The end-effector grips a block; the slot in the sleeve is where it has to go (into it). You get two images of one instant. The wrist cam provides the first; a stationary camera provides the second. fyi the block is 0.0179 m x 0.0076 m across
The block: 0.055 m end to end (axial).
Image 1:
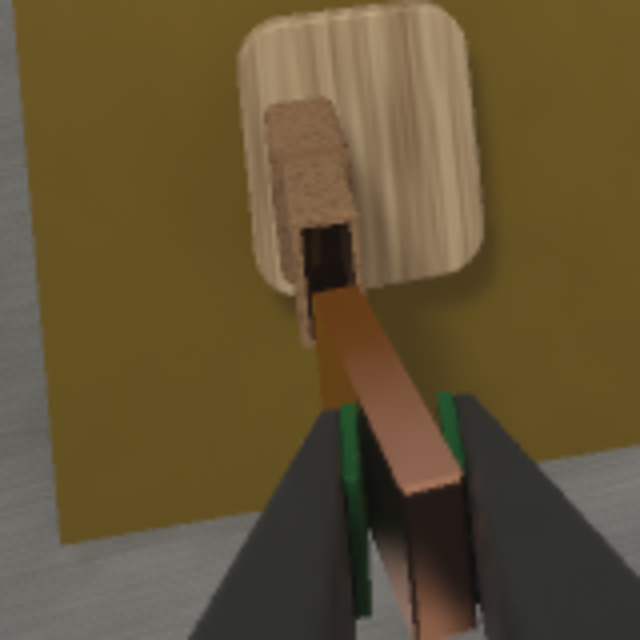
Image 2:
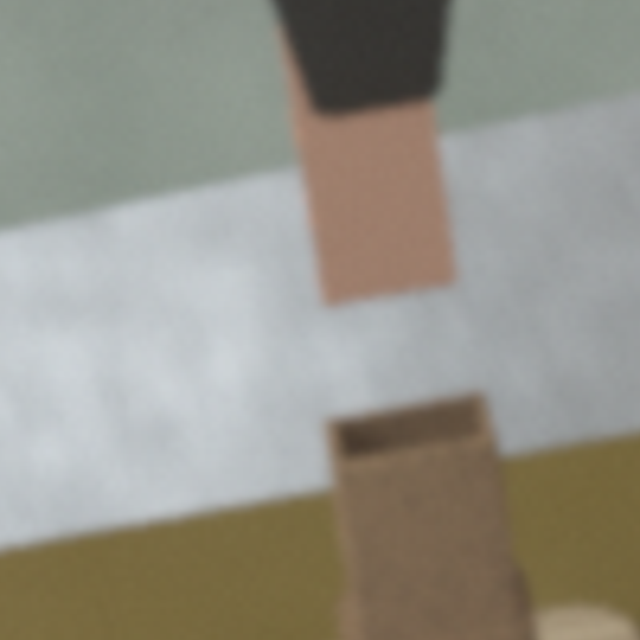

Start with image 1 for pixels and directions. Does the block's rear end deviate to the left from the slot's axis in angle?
No
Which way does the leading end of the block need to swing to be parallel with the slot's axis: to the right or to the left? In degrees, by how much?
Right, 6 deg
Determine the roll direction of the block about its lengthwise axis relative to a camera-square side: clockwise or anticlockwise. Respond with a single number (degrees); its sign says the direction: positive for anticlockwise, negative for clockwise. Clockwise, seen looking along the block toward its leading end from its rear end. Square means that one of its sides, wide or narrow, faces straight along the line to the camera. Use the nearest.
-19
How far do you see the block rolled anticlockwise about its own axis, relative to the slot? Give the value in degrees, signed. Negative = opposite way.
0
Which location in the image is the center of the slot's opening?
(330,280)
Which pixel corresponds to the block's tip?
(339,345)
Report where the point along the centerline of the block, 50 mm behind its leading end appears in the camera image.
(427,533)
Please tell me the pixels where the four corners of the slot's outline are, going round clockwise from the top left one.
(300,229), (349,222), (360,331), (311,339)
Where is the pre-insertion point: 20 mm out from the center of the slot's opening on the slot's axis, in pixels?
(341,332)
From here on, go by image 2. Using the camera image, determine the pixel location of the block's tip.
(388,284)
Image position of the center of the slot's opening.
(409,428)
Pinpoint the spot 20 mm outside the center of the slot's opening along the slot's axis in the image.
(392,309)
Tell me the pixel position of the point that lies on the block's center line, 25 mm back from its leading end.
(363,117)
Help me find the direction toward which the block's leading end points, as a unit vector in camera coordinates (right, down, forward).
[0.09, 0.87, 0.48]
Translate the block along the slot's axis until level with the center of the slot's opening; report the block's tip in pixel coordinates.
(409,432)
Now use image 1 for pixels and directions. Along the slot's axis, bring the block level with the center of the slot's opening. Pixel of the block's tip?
(325,280)
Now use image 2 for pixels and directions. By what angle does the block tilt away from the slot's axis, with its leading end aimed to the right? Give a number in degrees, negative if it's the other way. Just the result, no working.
0
